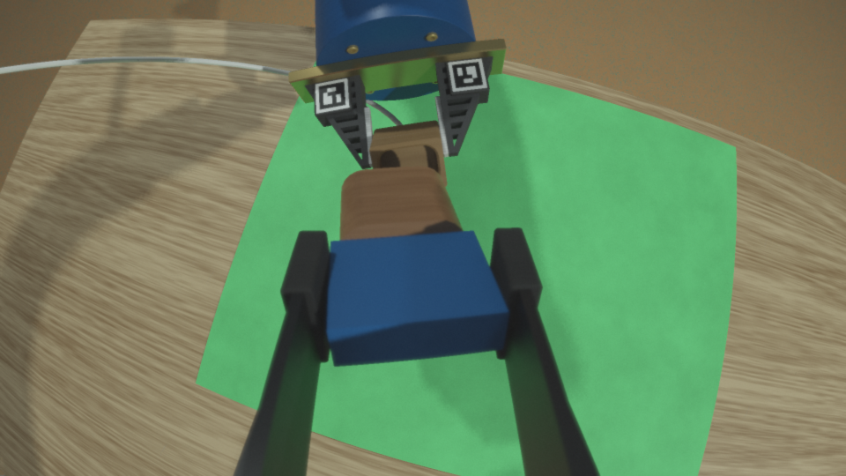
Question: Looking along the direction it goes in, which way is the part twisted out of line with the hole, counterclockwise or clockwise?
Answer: It's twisted 8° clockwise out of line.

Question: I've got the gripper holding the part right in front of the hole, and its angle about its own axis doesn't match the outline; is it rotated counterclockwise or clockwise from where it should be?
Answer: It's rotated 8° clockwise from where it should be.

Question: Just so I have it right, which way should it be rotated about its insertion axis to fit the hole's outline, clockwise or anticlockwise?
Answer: Anticlockwise

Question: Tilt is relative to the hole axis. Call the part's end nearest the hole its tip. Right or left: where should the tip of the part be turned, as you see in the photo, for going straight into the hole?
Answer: right

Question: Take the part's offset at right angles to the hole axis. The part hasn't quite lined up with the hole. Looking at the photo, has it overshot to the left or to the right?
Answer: It has overshot to the left.

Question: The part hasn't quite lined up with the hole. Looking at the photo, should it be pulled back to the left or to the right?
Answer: It should be pulled back to the right.

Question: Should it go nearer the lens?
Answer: Yes

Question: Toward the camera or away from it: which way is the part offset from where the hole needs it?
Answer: Away

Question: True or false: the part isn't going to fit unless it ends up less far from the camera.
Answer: True
